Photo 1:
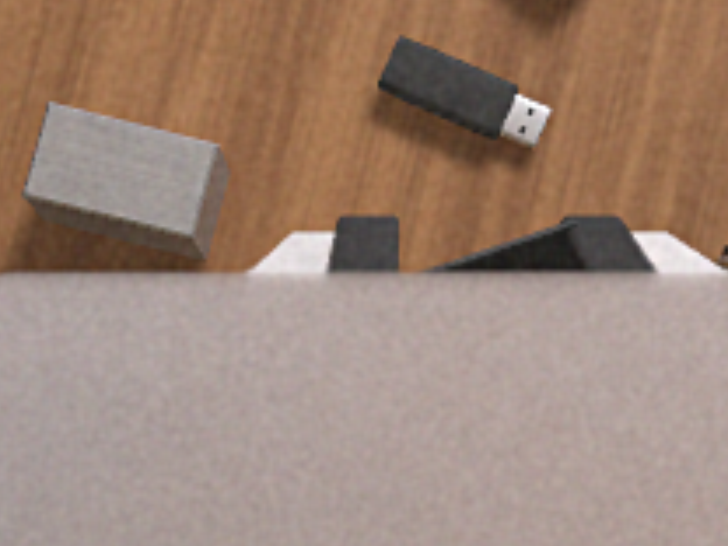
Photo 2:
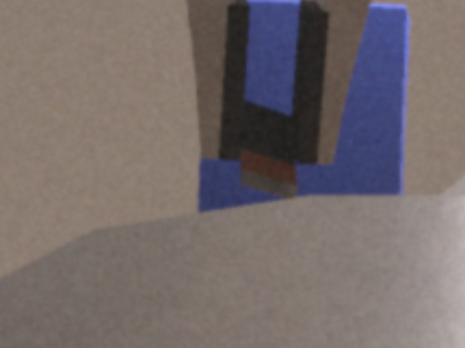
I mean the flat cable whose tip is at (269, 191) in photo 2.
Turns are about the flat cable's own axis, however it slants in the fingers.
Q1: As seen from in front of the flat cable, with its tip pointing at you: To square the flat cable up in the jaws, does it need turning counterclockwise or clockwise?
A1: counterclockwise
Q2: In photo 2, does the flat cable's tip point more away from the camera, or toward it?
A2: toward
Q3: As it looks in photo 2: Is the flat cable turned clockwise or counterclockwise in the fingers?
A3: clockwise
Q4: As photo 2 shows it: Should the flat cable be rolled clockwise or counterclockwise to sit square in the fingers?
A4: counterclockwise
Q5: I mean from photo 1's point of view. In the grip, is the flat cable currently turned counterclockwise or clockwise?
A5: counterclockwise
